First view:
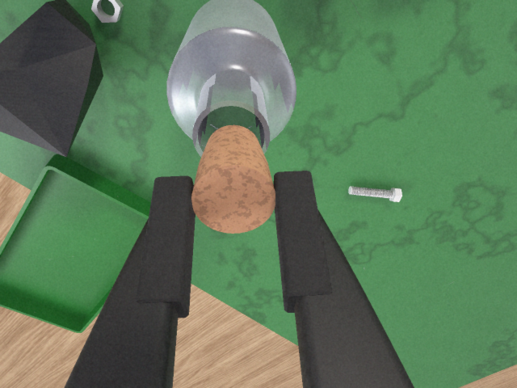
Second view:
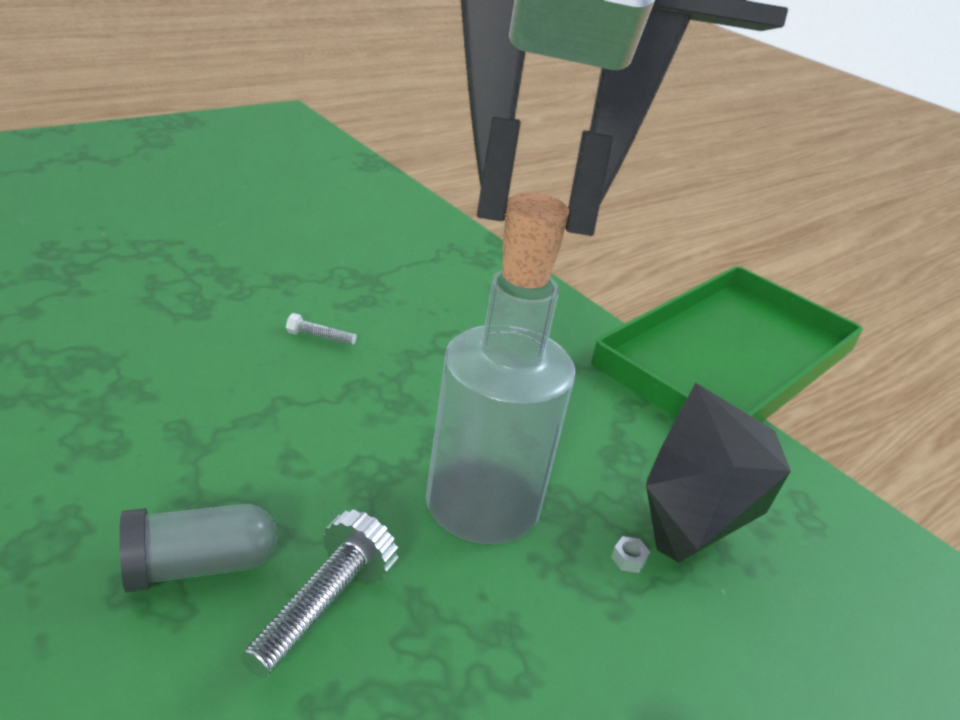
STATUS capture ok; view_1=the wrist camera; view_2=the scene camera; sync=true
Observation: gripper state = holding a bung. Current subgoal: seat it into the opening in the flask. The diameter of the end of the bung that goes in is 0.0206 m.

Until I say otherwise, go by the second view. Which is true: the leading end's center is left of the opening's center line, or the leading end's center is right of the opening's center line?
left
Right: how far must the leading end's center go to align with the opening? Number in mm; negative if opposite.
+0.6
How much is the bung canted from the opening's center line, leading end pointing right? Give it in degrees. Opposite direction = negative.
+1
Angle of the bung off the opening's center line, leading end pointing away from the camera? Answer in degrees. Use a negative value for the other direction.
+1
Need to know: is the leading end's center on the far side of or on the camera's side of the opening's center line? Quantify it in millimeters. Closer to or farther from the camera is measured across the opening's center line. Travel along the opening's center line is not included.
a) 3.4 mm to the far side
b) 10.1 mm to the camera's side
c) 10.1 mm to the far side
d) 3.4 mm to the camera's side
a
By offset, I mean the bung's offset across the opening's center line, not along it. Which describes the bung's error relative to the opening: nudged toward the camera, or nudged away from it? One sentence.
It's nudged away from the camera.
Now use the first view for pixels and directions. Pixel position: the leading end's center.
(233, 149)
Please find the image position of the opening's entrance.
(231, 137)
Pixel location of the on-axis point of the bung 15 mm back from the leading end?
(233, 174)
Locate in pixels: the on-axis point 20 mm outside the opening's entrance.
(230, 171)
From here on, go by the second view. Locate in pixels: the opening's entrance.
(525, 284)
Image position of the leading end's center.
(525, 276)
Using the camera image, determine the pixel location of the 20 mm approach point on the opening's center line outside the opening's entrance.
(535, 235)
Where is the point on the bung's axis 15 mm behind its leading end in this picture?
(532, 239)
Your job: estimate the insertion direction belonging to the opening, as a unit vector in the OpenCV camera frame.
[-0.14, 0.81, 0.57]
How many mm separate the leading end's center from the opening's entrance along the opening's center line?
1.6 mm
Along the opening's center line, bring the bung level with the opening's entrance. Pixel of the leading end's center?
(524, 279)
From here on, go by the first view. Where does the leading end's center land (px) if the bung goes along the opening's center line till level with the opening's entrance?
(233, 147)
